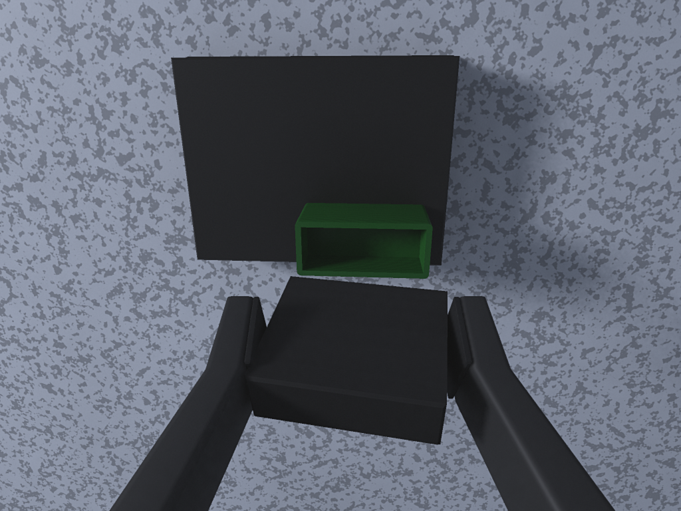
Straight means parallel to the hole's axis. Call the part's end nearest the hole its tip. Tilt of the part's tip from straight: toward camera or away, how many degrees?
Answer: Toward, 14°
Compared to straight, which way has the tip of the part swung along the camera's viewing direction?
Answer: Toward the camera
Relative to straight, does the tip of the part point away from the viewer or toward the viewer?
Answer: toward
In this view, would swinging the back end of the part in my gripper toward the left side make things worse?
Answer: Yes
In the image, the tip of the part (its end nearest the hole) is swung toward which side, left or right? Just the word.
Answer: right
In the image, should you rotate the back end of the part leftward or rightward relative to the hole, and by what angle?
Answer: Rightward, 7°
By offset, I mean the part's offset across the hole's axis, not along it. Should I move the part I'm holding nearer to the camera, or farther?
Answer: I should move it farther.
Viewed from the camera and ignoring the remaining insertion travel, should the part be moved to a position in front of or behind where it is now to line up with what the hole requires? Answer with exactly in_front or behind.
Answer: behind
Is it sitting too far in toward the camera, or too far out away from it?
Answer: Too far in toward the camera
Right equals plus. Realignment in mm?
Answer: -2.2 mm
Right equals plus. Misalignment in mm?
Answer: 2.2 mm
